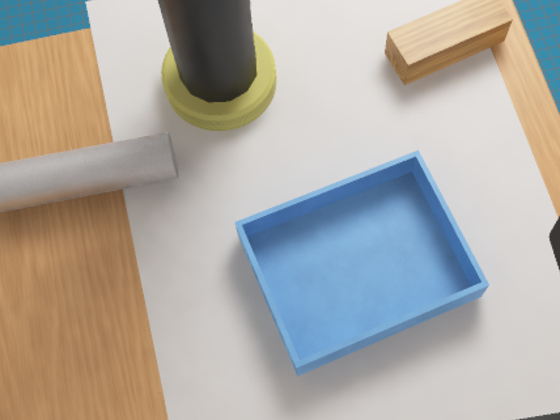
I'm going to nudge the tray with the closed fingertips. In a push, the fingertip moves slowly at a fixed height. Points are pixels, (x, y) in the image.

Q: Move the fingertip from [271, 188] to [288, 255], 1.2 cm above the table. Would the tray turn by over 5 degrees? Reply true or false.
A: true

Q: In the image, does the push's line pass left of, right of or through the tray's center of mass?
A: Left of it

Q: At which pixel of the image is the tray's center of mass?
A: [359, 262]

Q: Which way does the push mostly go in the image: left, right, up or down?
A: down
